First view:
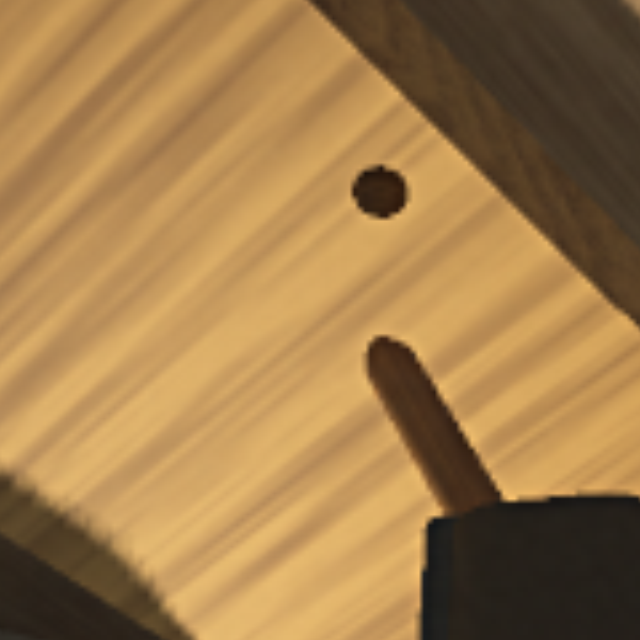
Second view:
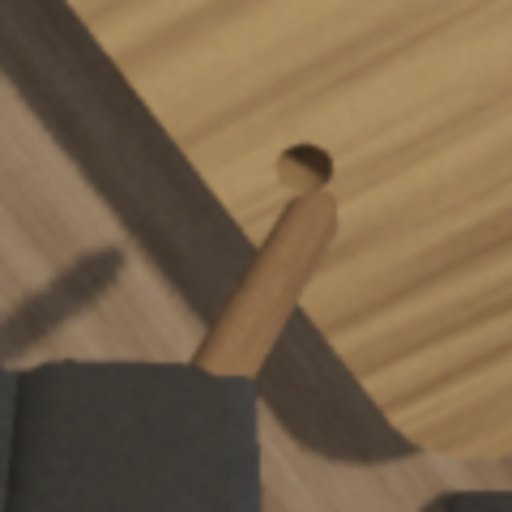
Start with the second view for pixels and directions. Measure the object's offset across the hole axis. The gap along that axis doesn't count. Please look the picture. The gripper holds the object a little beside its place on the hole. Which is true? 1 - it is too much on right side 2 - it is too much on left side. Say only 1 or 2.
1
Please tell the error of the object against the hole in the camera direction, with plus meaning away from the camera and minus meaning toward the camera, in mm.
-6.1 mm
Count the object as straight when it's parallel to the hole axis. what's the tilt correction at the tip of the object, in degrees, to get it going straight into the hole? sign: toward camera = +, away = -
+2°
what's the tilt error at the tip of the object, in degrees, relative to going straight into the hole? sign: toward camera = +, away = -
-2°
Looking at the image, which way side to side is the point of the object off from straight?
Right
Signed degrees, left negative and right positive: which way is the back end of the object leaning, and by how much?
-20°
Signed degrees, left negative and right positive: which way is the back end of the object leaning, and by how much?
-20°
